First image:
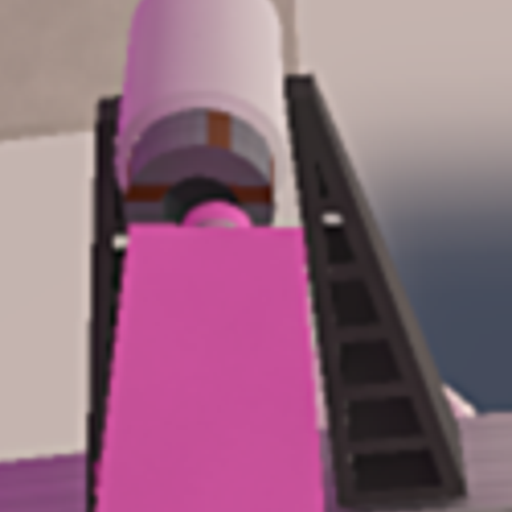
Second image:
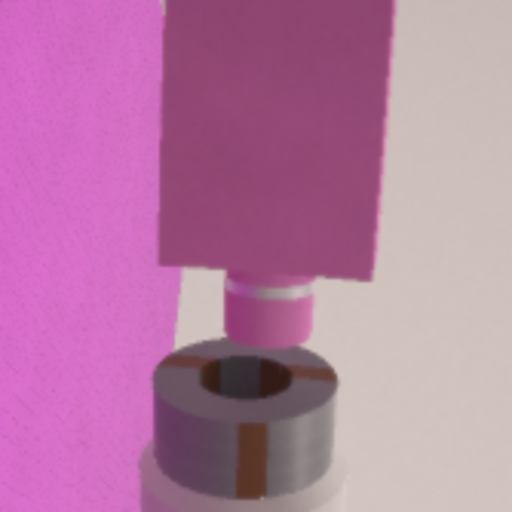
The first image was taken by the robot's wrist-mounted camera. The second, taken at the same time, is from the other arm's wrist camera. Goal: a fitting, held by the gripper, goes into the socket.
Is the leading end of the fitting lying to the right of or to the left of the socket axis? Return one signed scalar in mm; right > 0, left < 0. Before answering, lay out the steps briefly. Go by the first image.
Tip at (216, 233), socket at (199, 208)
Gap along the axis ≈ 4.5 mm
Pushed straight in, it lands at (216, 209)
Its miss has a component of 16.8 px right
Scale that way ≈ 9.07 px/mm
Offset = 16.8 / 9.07 = 1.9 mm
=> +1.9
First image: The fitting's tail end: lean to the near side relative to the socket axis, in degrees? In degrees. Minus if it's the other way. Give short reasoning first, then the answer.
Tip at (216, 233)
30 mm back along its center line: (213, 388)
If it were straight, that would be at (214, 421)
The difference has a component of 31.9 px to the near side
At about 7.99 px/mm, that's 31.9 / 7.99 = 4.0 mm
Its tail end leans asin(4.0 / 30) = 8° that way, so its tip points to the far side
=> +8
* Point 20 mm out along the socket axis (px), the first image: (197, 322)
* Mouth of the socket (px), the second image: (245, 376)
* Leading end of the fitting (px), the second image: (267, 334)
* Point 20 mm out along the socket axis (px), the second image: (251, 163)
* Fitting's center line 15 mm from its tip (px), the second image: (275, 166)
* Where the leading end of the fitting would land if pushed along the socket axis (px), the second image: (265, 379)
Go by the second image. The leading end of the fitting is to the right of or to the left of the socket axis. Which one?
Right
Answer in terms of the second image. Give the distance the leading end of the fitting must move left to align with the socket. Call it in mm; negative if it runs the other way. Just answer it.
+1.8
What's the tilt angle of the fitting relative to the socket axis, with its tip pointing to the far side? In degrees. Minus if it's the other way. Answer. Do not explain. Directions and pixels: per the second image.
-8
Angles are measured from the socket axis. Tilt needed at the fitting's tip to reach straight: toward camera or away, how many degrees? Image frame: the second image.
Away, 8°
